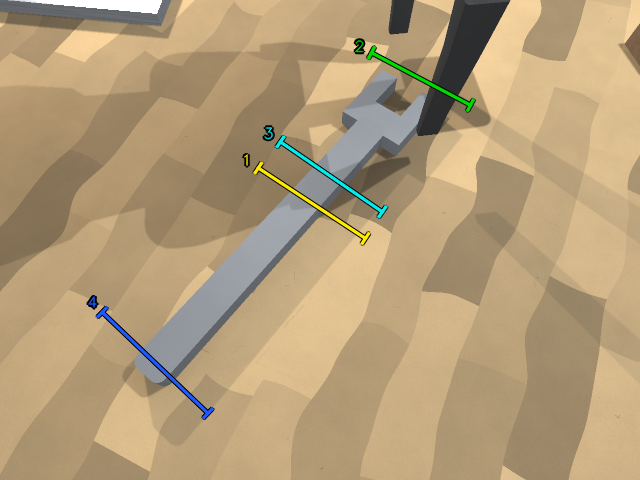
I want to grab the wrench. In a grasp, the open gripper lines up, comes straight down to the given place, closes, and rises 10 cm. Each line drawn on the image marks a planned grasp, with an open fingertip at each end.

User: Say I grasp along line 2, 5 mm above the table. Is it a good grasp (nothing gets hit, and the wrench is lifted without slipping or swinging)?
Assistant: No
